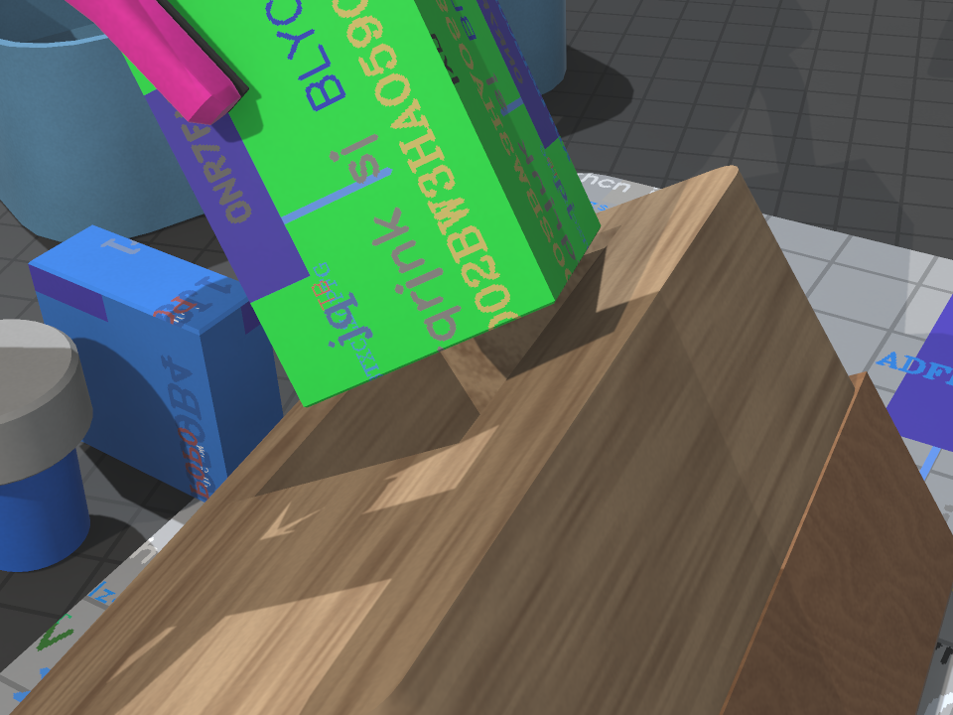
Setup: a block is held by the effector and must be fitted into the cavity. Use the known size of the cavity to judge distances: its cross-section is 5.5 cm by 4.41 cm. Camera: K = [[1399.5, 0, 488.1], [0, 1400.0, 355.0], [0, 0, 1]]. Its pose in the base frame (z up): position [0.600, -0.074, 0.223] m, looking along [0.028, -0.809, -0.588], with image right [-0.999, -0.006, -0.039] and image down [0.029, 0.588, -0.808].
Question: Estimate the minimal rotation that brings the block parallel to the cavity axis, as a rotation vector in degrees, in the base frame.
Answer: [-8, 3, 5]

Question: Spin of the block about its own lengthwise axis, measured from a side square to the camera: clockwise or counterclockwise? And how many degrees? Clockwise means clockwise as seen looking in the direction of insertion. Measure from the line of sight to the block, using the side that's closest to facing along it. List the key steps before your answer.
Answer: Across its leading end, its midline runs from (356,357) to (581,261)
Square to the camera, that would run from (350,366) to (581,254)
So it's rolled about 17° clockwise
Answer: 17° clockwise

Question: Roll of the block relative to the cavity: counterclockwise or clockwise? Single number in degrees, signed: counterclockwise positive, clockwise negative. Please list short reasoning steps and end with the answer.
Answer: Across its leading end, its midline runs from (356,357) to (581,261)
Matched to the cavity, that would run from (376,342) to (566,275)
So it's rolled about 22° counterclockwise
Answer: 22

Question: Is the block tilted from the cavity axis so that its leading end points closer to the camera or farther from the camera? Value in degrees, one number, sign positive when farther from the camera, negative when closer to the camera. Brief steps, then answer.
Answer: If it were straight, the block would be seen about 74° from end-on
It's seen about 82° from end-on
Its tail end leans 82 - 74 = 8° farther from the camera, so its leading end points closer to the camera
Answer: -8

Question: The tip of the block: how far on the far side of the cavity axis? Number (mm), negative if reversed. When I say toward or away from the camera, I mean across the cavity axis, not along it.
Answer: -14.0

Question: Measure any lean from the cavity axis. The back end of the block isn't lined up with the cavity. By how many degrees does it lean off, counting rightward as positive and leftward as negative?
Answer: +6°

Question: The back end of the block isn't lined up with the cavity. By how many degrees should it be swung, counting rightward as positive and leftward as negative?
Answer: -6°

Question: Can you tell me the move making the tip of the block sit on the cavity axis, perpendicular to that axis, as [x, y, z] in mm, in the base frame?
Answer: [10.3, -9.9, -8.3]

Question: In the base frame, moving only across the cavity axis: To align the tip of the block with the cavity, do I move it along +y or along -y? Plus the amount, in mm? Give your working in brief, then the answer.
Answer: Move right ≈ -8.7 mm, along [-0.86, -0.34, 0.39]
Move farther from the camera ≈ 14.0 mm, along [0.20, -0.92, -0.35]
y: -8.7 × -0.34 + 14.0 × -0.92 = -9.9 mm
Answer: 9.9 mm -y

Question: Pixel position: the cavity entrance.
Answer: (428,360)

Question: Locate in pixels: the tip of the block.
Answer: (466,310)

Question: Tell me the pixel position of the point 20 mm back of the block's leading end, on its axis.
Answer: (405,184)

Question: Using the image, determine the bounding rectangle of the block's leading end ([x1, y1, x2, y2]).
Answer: [304, 227, 602, 409]

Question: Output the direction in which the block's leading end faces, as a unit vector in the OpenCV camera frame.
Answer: [0.43, 0.89, 0.18]

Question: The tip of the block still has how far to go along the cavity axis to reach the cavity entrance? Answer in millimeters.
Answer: 7.6 mm

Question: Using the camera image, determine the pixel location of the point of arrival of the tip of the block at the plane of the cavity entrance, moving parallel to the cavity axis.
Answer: (492,353)

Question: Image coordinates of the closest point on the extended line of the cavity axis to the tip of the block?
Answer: (403,321)

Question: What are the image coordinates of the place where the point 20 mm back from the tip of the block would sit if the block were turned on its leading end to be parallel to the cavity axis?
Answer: (392,194)
